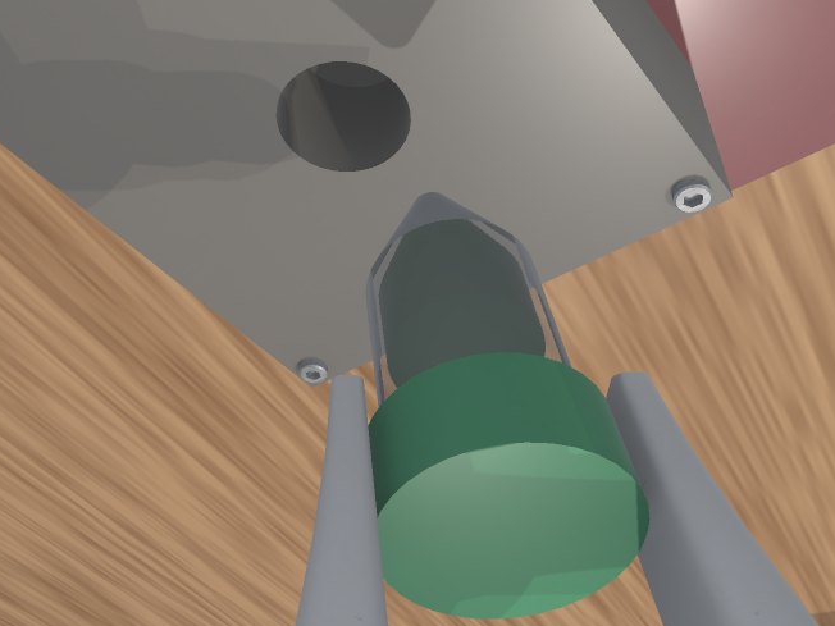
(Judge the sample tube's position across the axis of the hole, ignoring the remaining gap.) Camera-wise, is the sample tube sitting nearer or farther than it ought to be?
nearer
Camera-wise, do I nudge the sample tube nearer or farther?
farther
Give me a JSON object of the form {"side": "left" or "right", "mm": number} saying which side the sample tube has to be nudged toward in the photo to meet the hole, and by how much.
{"side": "left", "mm": 16}
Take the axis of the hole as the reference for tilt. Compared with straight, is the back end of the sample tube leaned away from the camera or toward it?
Toward the camera
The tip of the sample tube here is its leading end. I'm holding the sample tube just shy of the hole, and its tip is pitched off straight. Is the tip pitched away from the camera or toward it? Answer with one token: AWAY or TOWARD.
AWAY
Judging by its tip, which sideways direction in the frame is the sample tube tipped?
Left
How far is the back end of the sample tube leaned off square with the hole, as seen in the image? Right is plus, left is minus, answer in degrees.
7°
